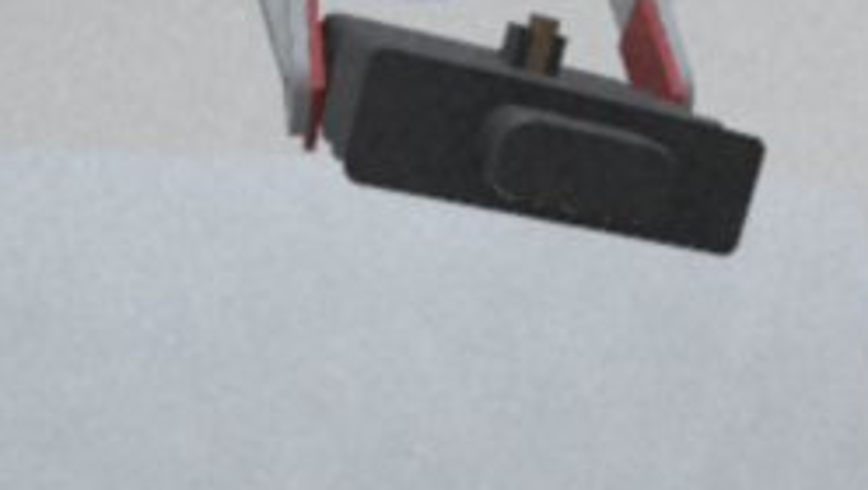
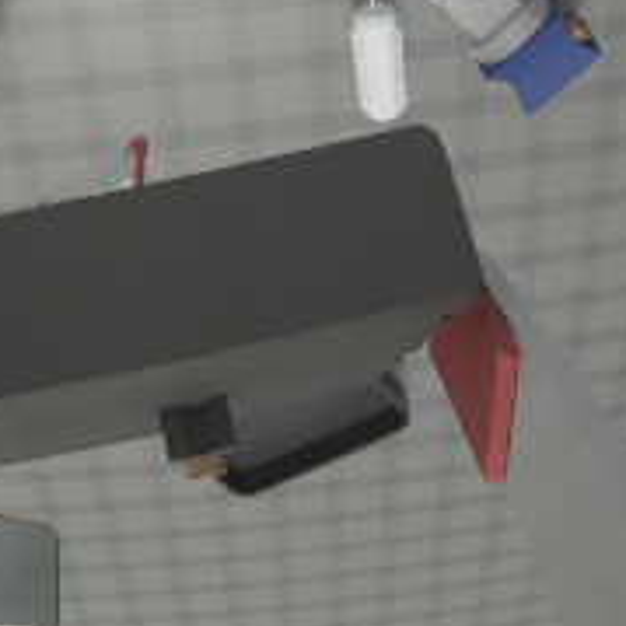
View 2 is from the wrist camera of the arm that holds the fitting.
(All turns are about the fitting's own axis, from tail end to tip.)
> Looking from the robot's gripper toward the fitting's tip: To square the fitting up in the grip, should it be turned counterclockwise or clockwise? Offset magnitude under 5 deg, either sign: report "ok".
clockwise

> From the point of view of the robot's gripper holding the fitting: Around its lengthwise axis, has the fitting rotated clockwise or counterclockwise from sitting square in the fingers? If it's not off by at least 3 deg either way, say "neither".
counterclockwise
